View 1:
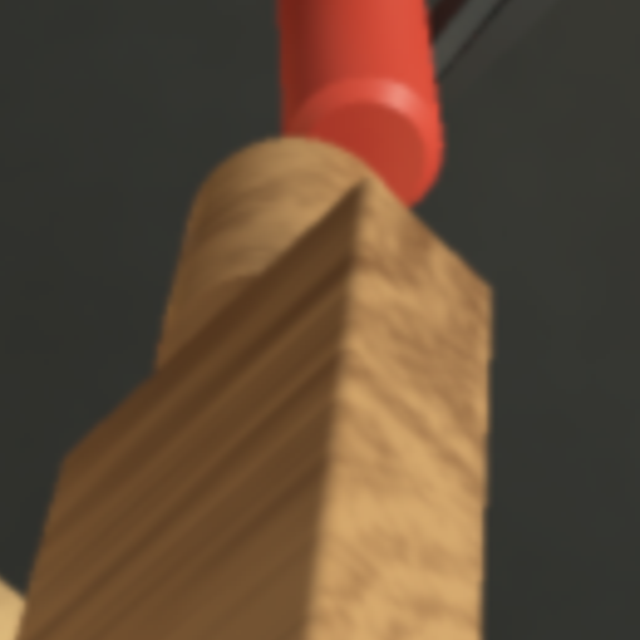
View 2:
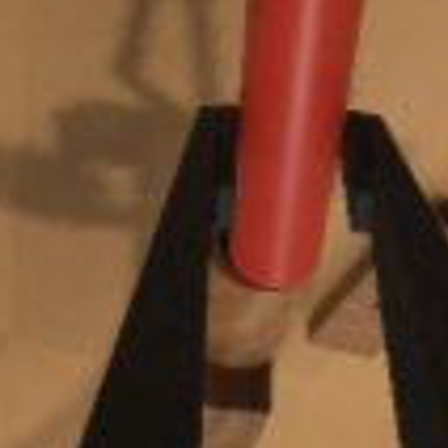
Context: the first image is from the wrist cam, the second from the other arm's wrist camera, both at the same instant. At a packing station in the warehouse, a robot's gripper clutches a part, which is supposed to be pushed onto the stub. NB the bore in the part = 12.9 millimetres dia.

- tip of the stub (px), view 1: (363, 159)
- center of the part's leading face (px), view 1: (295, 240)
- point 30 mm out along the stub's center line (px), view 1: (380, 358)
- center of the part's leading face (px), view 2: (261, 242)
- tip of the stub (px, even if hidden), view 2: (274, 255)
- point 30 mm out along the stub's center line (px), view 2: (262, 356)
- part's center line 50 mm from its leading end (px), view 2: (211, 389)
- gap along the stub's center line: 6.4 mm
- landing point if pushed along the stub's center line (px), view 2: (263, 217)
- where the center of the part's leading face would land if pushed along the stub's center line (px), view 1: (293, 200)

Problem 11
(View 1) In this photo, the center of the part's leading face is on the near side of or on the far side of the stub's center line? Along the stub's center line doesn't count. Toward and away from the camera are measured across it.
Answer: far side

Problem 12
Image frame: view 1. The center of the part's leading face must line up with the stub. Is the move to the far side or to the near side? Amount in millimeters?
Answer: near side, 3.1 mm

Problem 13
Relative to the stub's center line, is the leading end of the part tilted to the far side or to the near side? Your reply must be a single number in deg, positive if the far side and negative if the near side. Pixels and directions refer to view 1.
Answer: 5

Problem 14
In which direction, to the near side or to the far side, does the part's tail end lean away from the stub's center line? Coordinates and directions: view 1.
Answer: near side

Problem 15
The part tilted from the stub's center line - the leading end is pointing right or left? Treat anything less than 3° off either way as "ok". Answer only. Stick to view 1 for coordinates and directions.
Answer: right

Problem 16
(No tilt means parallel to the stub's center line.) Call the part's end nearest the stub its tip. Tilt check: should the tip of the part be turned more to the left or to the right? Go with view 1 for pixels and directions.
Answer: left

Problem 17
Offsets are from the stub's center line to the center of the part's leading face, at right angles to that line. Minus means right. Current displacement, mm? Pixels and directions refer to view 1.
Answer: 5.8 mm
